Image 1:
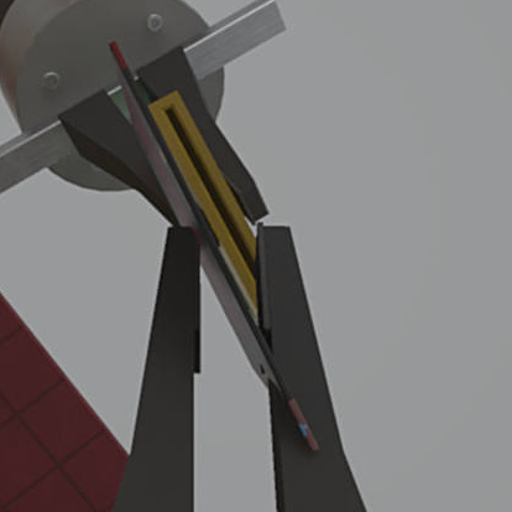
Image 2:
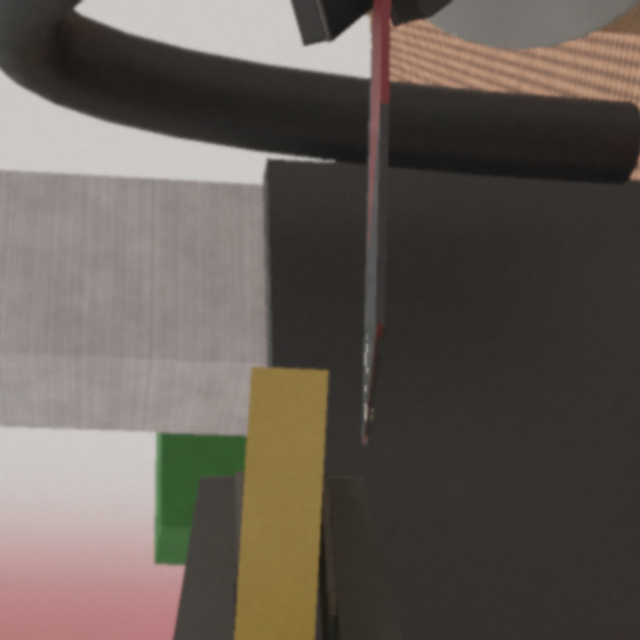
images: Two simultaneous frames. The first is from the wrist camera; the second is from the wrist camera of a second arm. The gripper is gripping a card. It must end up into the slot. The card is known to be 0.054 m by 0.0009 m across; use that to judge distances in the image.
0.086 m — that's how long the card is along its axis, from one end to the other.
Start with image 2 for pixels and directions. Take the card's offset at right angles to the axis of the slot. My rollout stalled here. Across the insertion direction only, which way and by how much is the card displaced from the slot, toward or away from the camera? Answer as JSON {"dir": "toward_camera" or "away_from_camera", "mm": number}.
{"dir": "away_from_camera", "mm": 2.2}

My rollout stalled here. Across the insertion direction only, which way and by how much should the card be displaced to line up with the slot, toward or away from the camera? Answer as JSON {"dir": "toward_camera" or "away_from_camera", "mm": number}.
{"dir": "toward_camera", "mm": 2.2}

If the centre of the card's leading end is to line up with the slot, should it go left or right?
Left

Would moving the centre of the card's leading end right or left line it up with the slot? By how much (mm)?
9.0 mm left
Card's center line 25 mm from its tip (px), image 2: [375, 197]
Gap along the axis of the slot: 5.5 mm
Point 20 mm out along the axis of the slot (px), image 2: [300, 270]

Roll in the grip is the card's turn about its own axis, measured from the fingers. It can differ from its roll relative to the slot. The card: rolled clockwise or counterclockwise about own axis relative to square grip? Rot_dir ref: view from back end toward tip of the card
Counterclockwise

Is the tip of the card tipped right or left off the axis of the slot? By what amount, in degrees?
1° right
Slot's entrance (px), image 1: [228, 221]
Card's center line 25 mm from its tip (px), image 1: [198, 248]
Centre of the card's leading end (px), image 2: [371, 396]
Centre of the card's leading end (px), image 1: [195, 249]
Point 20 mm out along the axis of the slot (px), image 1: [231, 216]
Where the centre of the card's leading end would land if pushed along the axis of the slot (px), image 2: [369, 442]

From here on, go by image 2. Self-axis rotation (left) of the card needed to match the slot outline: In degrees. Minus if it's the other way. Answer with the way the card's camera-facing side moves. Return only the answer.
-1

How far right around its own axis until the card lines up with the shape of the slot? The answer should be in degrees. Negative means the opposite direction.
1
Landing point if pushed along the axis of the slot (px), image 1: [195, 249]

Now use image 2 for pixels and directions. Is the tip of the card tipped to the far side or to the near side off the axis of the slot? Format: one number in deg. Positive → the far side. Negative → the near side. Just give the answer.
-1

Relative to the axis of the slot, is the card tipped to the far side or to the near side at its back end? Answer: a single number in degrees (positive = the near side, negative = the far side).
-1
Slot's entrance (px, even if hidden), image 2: [291, 434]
